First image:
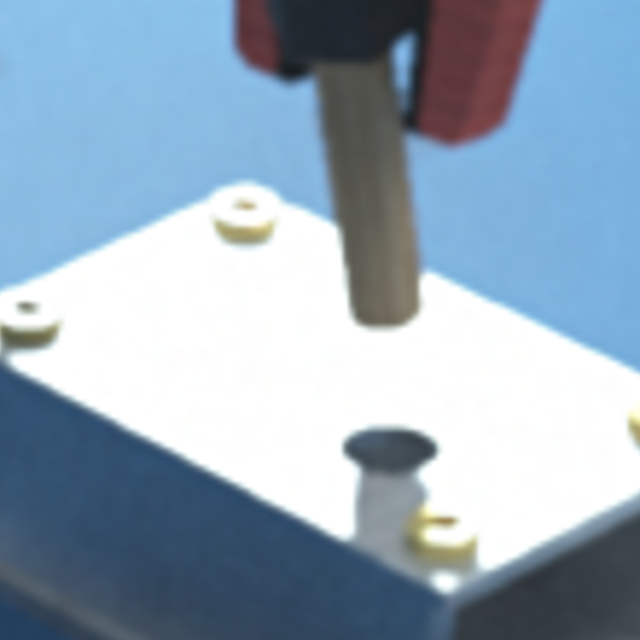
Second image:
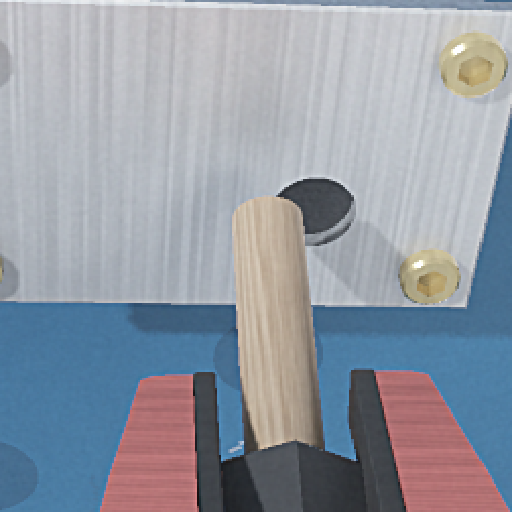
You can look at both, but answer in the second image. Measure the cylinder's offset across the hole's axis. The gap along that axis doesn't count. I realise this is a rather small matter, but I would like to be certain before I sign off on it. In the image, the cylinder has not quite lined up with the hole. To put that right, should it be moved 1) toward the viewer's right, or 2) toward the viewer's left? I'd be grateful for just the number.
1
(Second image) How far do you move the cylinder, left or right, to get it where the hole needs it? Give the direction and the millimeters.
4.9 mm right
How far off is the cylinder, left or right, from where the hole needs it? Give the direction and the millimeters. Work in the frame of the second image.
4.9 mm left
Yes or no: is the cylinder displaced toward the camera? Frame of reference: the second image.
Yes
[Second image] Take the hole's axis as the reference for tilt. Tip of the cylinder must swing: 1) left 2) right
1
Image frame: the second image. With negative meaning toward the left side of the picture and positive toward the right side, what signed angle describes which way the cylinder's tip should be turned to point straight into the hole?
-3°
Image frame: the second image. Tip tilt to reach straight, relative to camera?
11° away from the camera.
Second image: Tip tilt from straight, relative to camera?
11° toward the camera.
